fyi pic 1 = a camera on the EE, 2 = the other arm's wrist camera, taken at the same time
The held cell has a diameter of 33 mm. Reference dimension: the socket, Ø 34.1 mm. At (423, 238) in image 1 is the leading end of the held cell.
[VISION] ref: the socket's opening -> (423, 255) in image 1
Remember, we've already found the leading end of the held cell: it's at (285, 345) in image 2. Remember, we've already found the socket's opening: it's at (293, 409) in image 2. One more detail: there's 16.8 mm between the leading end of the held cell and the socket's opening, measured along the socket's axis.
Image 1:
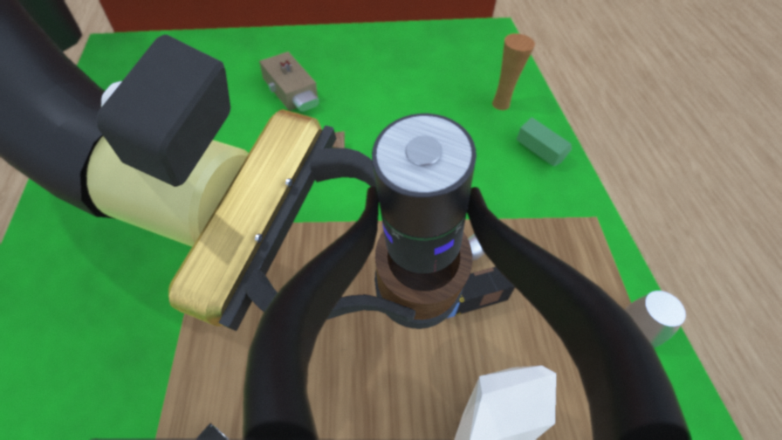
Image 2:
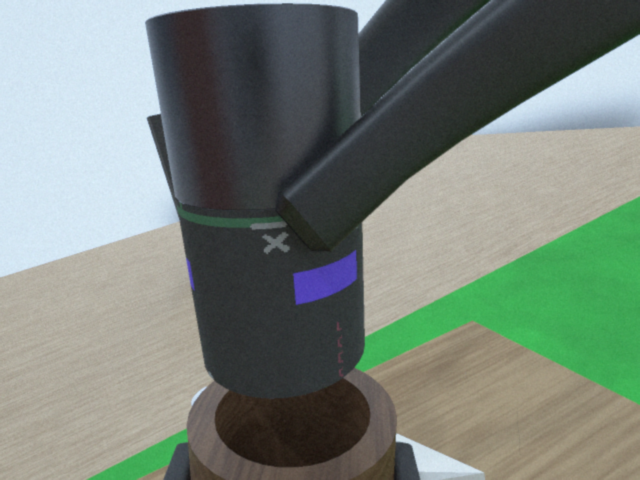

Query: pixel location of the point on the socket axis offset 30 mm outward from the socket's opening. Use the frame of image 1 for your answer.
(428, 231)
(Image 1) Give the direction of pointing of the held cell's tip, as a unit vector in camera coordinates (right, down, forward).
[0.06, 0.48, 0.88]
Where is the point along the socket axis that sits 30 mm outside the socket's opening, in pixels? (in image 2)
(292, 282)
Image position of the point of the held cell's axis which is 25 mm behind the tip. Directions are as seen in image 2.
(274, 231)
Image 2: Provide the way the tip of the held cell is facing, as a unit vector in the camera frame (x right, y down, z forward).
[0.05, 0.93, 0.35]
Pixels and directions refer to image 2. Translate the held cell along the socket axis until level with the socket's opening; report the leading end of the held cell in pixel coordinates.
(286, 414)
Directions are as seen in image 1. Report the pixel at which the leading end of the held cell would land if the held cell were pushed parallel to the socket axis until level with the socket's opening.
(420, 251)
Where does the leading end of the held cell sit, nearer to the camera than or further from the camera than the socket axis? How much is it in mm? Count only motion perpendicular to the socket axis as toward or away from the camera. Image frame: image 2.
1.9 mm nearer
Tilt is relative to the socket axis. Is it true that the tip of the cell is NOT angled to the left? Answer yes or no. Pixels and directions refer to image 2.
yes
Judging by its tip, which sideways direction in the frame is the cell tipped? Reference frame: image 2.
Right
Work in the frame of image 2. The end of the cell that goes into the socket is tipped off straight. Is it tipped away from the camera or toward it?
away
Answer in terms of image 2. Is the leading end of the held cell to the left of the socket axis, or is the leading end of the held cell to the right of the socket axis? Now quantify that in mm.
1.6 mm left
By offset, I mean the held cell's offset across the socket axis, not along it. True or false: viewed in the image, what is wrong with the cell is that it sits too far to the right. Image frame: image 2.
False
